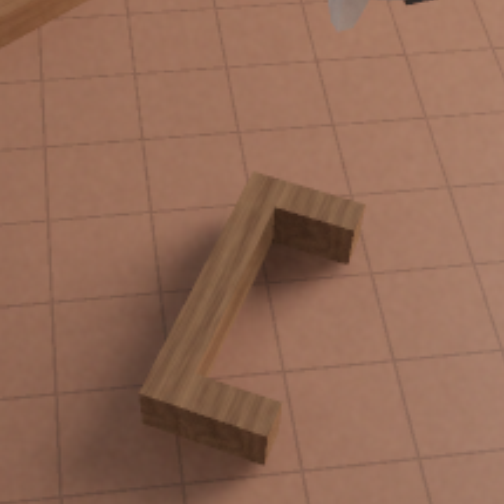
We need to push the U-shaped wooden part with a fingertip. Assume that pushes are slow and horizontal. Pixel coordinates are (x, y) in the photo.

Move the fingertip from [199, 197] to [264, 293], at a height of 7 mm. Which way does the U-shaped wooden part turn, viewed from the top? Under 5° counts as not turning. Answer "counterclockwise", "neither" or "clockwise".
clockwise
